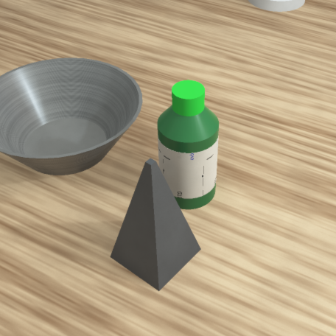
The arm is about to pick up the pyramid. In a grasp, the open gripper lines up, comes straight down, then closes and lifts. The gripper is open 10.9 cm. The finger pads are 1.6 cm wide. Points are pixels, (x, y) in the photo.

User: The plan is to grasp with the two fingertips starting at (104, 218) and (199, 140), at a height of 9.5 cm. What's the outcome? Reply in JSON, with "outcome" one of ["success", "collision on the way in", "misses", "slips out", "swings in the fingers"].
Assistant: {"outcome": "success"}
